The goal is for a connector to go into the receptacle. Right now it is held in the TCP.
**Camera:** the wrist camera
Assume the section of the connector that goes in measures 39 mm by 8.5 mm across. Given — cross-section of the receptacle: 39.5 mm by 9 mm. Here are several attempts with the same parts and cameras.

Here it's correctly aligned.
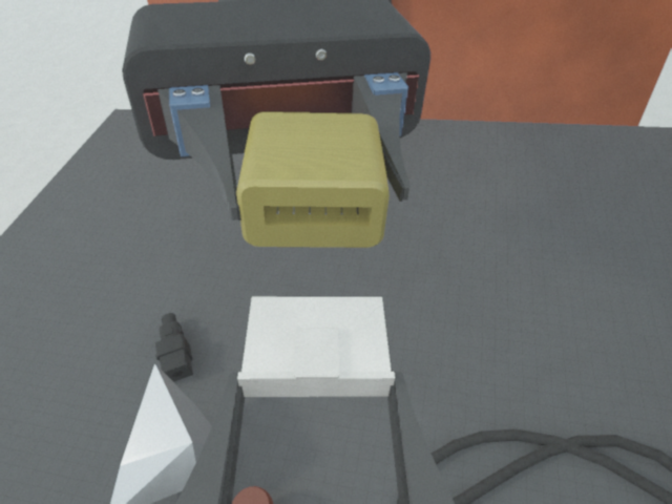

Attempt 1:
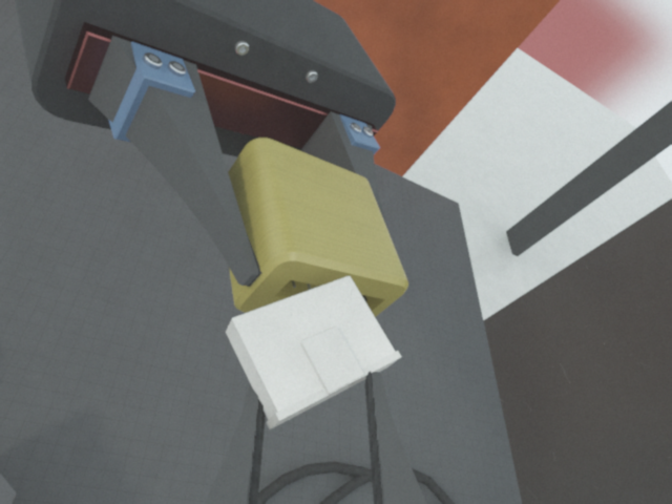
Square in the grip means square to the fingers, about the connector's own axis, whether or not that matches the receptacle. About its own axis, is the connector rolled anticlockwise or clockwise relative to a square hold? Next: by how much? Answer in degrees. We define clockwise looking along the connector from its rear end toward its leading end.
23 deg clockwise
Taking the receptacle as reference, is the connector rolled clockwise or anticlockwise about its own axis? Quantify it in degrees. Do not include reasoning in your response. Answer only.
18 deg anticlockwise
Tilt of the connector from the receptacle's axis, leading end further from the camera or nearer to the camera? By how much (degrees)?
15 deg nearer
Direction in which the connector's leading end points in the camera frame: [-0.49, -0.82, 0.30]

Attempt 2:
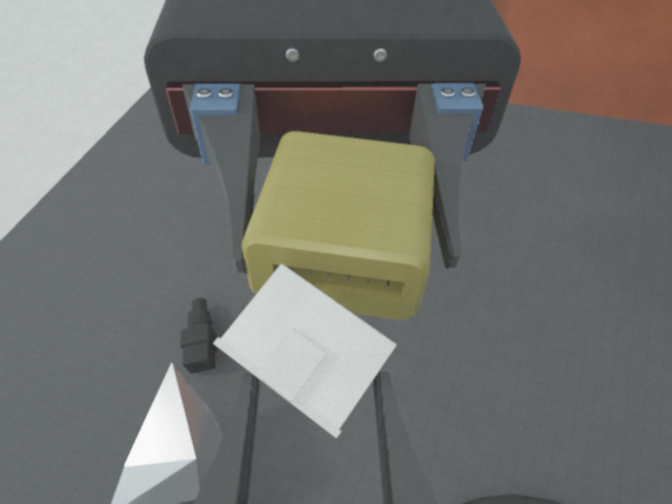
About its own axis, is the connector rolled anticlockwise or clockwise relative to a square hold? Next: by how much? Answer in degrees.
3 deg anticlockwise
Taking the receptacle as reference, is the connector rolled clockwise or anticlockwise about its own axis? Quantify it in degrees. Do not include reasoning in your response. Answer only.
7 deg clockwise
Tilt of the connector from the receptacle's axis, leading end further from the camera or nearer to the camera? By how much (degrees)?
21 deg nearer
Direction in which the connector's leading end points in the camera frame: [0.59, -0.77, 0.27]

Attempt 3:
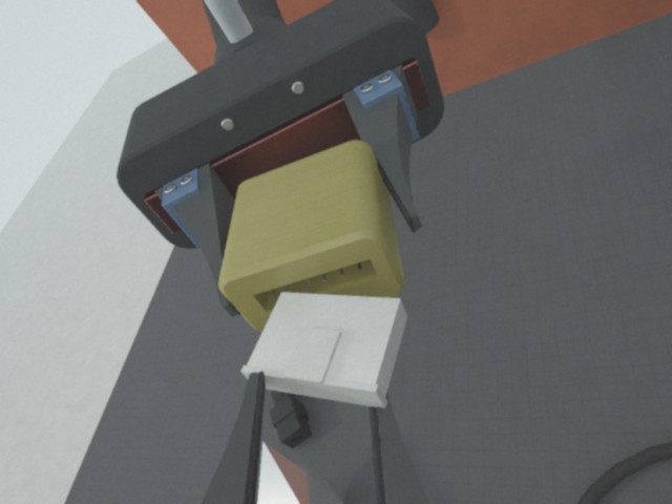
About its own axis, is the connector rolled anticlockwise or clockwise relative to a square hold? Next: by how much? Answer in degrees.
23 deg anticlockwise
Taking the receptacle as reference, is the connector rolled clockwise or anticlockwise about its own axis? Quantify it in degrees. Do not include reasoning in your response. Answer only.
3 deg clockwise
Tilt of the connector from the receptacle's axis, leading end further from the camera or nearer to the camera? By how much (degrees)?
8 deg nearer
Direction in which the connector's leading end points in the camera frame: [0.31, -0.75, 0.58]

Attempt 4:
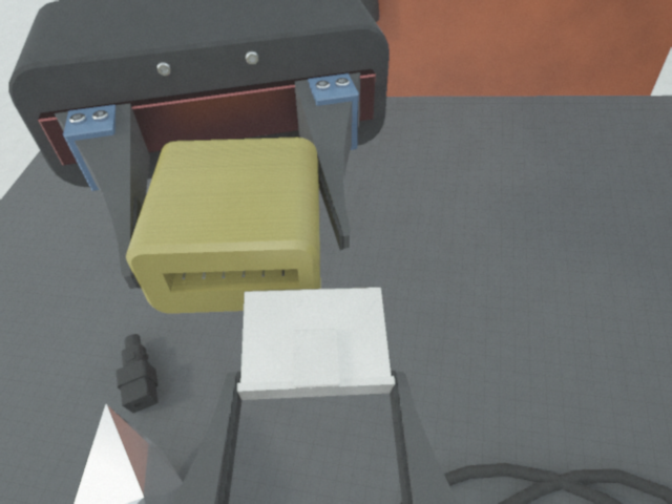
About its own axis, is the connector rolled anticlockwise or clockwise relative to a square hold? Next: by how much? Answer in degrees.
0 deg
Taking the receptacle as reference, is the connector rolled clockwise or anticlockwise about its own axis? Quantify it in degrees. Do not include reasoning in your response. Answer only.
3 deg clockwise
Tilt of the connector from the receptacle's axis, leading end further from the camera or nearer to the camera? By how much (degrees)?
11 deg nearer
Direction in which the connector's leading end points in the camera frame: [-0.06, -0.87, 0.50]

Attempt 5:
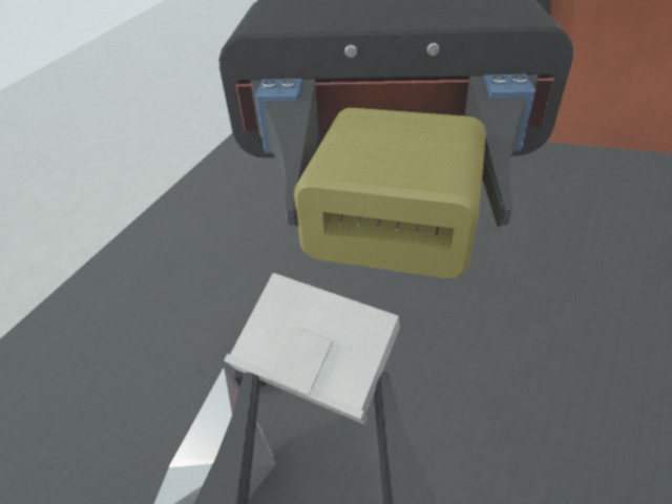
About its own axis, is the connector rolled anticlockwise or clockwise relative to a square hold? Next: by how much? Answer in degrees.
13 deg anticlockwise
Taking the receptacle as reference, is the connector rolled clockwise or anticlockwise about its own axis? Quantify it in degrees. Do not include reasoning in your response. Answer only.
0 deg
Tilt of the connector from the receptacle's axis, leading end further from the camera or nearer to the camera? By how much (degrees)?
24 deg nearer
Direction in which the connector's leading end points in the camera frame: [0.40, -0.84, 0.36]

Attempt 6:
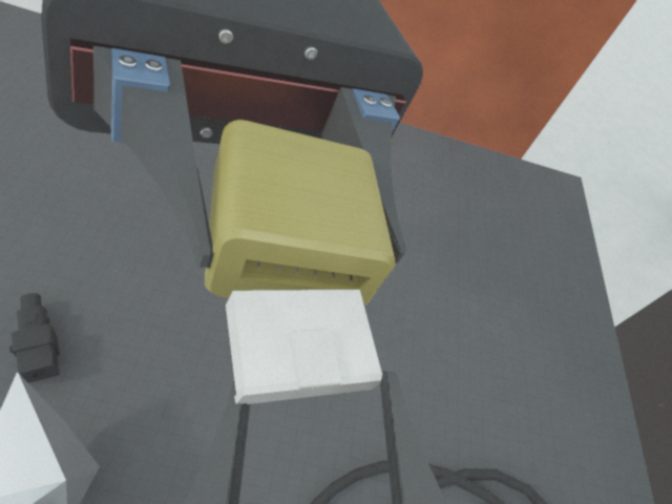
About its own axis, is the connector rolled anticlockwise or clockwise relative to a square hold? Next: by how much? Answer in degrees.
22 deg clockwise
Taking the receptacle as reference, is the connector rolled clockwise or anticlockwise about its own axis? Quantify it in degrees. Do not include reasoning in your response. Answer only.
1 deg clockwise
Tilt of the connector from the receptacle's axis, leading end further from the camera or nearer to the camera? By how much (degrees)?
10 deg nearer
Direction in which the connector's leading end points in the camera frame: [-0.22, -0.86, 0.46]

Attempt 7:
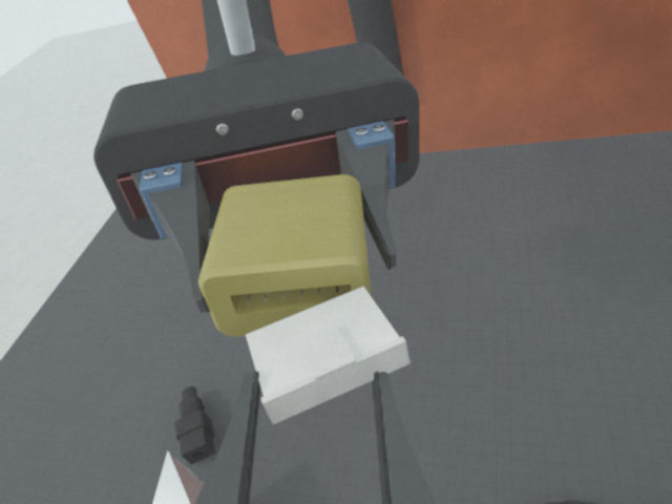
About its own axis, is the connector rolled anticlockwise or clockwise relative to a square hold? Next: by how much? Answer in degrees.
15 deg anticlockwise
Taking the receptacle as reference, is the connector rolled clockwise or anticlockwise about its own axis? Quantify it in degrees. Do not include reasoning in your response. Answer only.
5 deg anticlockwise
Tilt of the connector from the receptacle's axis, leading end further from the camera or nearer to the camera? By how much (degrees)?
11 deg further
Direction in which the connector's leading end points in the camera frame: [-0.34, -0.49, 0.80]
